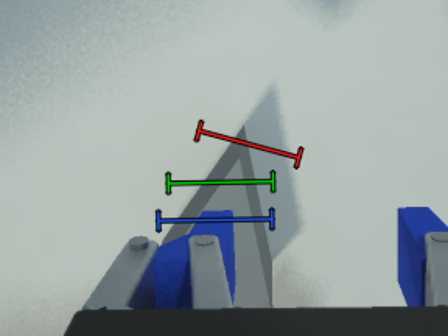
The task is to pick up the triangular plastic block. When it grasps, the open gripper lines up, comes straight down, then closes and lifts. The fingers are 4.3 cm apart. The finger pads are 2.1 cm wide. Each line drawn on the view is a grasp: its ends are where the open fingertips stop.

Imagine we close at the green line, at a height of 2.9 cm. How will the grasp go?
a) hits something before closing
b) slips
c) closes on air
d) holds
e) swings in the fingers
d
